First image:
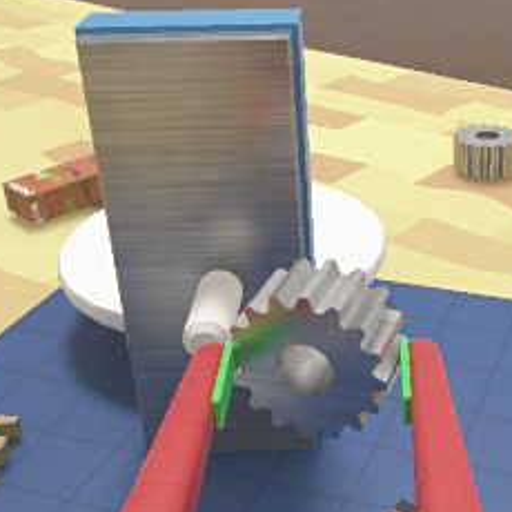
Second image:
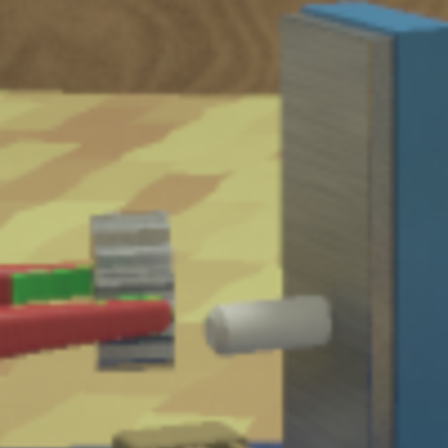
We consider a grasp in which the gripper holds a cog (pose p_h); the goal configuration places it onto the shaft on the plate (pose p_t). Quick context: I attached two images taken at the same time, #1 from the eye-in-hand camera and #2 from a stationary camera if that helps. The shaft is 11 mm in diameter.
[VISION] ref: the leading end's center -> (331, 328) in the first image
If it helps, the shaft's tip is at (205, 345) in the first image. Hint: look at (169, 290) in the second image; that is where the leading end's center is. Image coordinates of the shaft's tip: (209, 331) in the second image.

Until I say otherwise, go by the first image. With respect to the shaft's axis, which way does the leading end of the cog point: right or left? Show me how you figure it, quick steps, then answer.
Leading end at (331, 328)
10 mm back along its center line: (313, 355)
If it were straight, that would be at (329, 355)
The difference has a component of 14.9 px left
At about 5.21 px/mm, that's 14.9 / 5.21 = 2.9 mm
Its rear end leans asin(2.9 / 10) = 17° that way, so its leading end points right
=> right
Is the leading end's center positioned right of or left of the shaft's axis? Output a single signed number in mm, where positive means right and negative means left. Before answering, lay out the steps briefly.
Leading end at (331, 328), shaft at (205, 345)
Gap along the axis ≈ 20.7 mm
Pushed straight on, it lands at (334, 278)
Its miss has a component of 115.2 px right
Scale that way ≈ 4.5 px/mm
Offset = 115.2 / 4.5 = 25.6 mm
=> 25.6
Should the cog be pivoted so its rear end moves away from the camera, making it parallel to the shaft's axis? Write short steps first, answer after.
Leading end at (331, 328)
10 mm back along its center line: (313, 355)
If it were straight, that would be at (329, 355)
The difference has a component of 3.3 px away from the camera
At about 4.37 px/mm, that's 3.3 / 4.37 = 0.8 mm
Its rear end leans asin(0.8 / 10) = 5° that way, so its leading end points towards the camera
=> no
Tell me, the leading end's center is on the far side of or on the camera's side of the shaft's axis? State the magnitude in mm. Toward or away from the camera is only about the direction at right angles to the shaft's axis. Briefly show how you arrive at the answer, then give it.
The first image: leading end at (331, 328), shaft at (205, 345)
The second image: leading end at (169, 290), shaft at (209, 331)
Let g be the gap along the axis, d the offset away from the first image's camera, and s the offset to the right in the first image
s ≈ 25.6 mm
In the first image it looks -9.6 mm out along the axis: 0.56 g + 0.82 d - 0.09 s = -9.6
In the second image it looks 7.2 mm out along the axis: 0.93 g + 0.16 d - 0.33 s = 7.2
Solving: g = 20.8 mm, d = -23.1 mm
=> camera's side, 23.1 mm
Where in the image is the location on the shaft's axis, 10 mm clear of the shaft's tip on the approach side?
(198, 370)
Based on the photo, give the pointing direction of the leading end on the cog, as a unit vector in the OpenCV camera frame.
[0.29, -0.48, 0.83]
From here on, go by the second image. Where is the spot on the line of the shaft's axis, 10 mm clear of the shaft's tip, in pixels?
(166, 336)
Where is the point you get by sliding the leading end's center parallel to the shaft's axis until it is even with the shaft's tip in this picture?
(263, 280)
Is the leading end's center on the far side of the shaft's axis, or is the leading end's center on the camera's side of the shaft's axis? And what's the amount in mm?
camera's side, 33.2 mm
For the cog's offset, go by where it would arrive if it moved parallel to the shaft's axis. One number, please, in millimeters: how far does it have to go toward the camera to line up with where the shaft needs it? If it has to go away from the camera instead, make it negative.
-33.2 mm
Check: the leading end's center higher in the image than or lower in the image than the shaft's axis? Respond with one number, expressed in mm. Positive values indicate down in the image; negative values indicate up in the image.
-9.5
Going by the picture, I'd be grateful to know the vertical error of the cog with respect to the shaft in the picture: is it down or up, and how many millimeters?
Up, 9.5 mm
